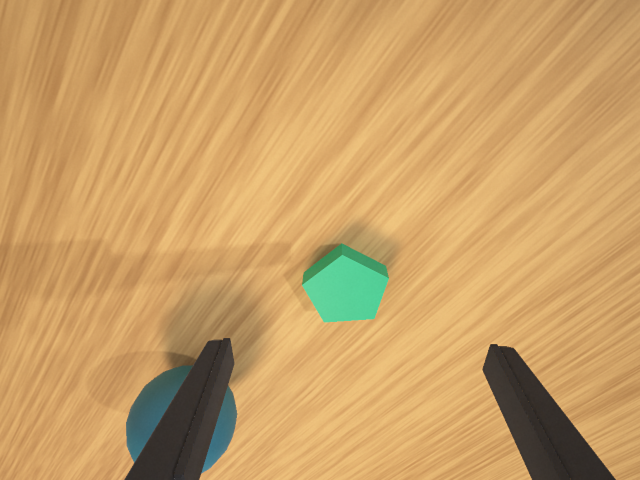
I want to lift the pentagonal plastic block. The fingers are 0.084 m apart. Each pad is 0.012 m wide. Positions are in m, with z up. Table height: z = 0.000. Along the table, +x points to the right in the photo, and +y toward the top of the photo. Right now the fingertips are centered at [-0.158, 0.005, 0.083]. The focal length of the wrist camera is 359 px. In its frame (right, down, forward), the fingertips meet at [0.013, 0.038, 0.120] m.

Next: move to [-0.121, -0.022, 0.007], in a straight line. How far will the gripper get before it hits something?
About 0.083 m
